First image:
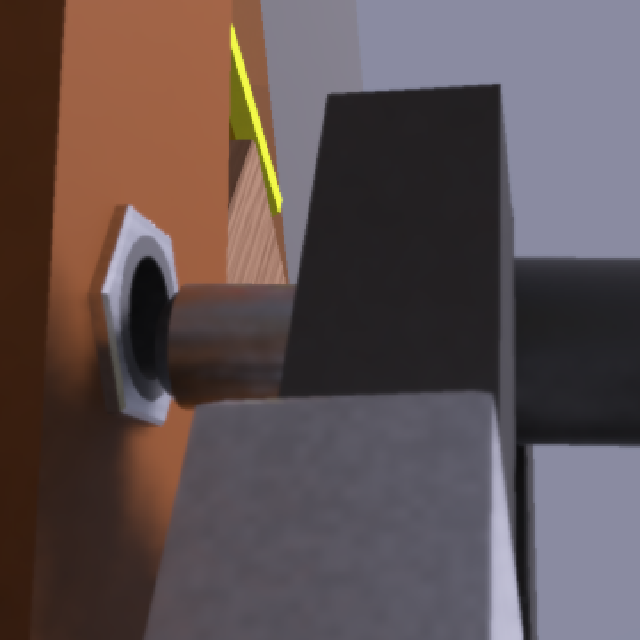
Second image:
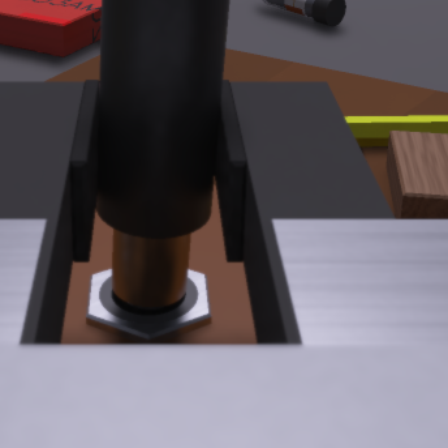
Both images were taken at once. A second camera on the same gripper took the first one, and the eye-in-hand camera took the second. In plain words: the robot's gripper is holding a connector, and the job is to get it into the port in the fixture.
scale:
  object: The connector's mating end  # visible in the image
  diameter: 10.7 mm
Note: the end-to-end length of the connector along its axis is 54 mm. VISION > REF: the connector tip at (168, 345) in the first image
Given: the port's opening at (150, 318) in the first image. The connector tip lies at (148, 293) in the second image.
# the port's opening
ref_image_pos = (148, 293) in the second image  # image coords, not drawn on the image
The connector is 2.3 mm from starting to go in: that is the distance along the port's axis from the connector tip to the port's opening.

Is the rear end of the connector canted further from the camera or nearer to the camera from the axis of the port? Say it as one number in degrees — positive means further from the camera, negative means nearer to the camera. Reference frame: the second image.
-1.7

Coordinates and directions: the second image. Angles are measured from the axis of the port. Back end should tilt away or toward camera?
away

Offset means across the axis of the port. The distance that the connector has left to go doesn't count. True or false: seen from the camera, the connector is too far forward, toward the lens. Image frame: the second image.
True

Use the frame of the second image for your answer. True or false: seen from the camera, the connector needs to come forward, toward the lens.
False

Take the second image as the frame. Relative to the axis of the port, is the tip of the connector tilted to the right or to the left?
left
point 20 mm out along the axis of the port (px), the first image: (377, 307)
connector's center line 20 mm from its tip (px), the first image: (402, 348)
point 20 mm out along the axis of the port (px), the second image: (148, 169)
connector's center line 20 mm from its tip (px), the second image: (155, 167)
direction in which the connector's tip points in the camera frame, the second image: [-0.05, 0.92, 0.39]
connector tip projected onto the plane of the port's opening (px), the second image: (148, 306)
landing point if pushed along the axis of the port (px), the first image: (142, 347)
